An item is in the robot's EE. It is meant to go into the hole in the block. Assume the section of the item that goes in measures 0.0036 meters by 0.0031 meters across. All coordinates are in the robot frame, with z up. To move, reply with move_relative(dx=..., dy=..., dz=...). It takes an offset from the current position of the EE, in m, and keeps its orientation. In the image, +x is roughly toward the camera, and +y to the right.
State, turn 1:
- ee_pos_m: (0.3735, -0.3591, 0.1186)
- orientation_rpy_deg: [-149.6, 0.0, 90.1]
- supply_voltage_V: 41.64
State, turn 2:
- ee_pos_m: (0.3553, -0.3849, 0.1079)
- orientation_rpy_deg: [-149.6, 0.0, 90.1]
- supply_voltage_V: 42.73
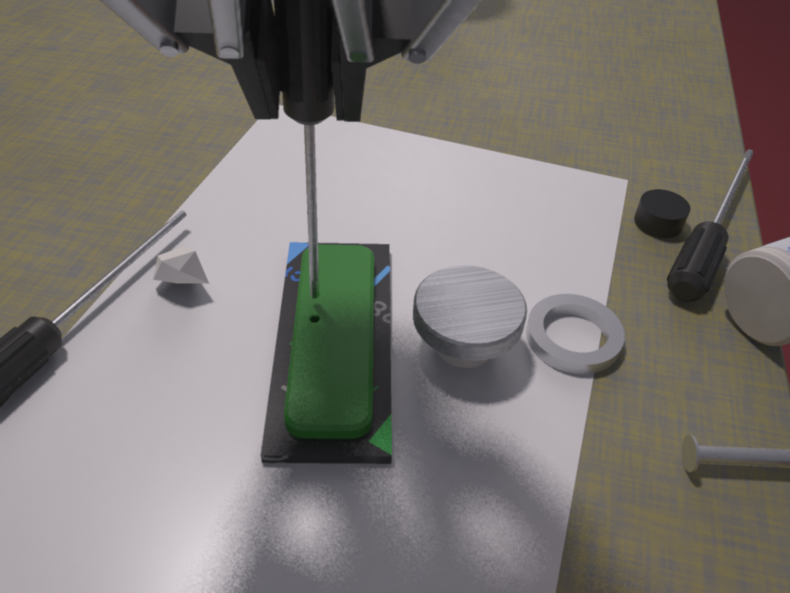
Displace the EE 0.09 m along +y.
move_relative(dx=0.0000, dy=0.0900, dz=0.0000)

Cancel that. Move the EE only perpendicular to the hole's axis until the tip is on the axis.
move_relative(dx=0.0082, dy=0.0003, dz=0.0000)

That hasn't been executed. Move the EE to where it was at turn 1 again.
move_relative(dx=0.0182, dy=0.0258, dz=0.0107)

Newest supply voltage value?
42.73 V
